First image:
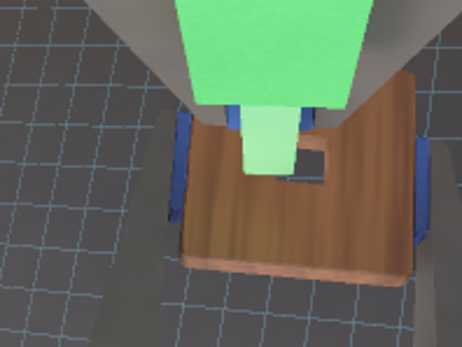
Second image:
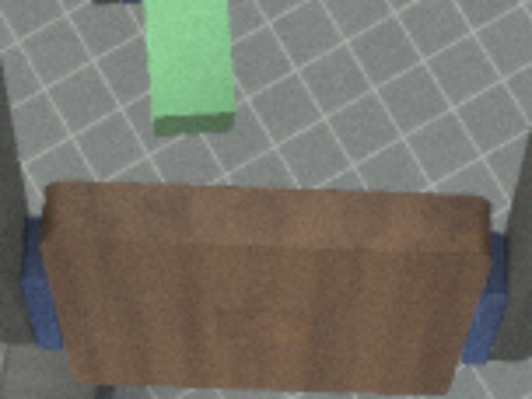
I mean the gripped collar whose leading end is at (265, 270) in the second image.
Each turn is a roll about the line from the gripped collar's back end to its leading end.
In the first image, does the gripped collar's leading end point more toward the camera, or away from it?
toward
